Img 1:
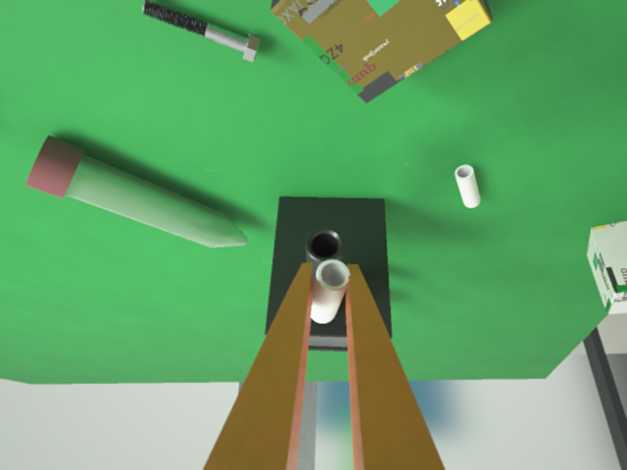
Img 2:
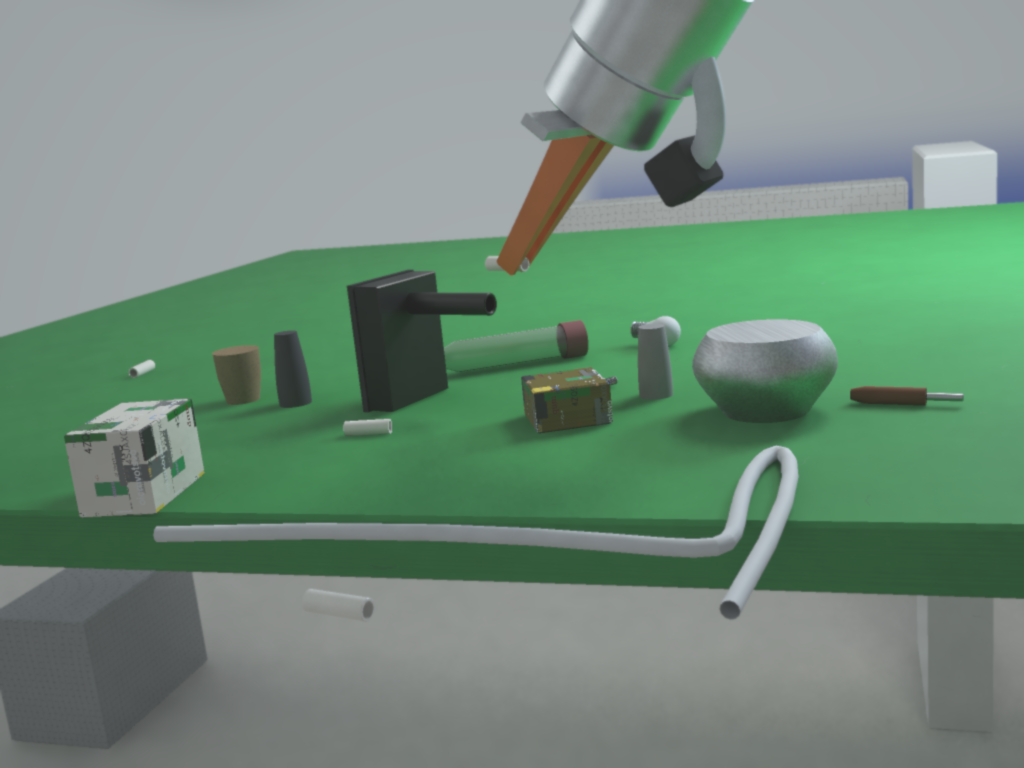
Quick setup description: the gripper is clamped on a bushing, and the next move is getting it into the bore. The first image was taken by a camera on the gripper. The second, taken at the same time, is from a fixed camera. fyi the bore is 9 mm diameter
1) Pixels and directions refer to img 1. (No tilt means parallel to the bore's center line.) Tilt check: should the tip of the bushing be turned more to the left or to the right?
right
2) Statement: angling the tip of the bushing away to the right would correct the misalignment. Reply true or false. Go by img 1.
true
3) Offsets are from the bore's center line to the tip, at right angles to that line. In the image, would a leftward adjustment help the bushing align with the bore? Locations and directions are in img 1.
No
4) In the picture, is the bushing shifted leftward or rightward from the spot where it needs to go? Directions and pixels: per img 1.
It's shifted leftward.
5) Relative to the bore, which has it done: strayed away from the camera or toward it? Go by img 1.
toward
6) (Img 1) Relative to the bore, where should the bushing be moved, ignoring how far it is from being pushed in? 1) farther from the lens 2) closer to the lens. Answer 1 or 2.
1
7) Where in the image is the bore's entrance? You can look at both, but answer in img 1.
(325, 243)
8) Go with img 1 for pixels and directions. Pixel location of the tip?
(322, 309)
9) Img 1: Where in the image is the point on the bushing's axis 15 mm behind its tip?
(328, 290)
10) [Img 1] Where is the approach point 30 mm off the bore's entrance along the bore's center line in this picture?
(325, 189)
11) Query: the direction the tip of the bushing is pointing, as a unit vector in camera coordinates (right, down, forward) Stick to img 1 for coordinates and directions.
[-0.08, 0.49, 0.87]
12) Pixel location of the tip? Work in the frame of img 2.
(489, 263)
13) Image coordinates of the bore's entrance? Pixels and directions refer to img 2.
(490, 304)
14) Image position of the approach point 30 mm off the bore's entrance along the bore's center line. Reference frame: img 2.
(535, 304)
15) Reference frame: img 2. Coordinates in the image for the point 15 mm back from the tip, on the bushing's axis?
(510, 264)
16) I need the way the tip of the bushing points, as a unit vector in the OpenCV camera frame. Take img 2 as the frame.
[-0.77, -0.08, 0.64]
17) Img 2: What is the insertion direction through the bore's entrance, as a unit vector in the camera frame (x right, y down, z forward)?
[-0.83, -0.05, 0.55]
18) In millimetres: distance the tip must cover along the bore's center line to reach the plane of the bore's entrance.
2.0 mm
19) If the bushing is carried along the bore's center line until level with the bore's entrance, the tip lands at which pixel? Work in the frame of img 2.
(486, 263)
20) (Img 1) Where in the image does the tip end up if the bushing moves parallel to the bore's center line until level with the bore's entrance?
(322, 311)
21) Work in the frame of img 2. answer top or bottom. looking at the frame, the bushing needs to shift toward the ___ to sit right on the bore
bottom
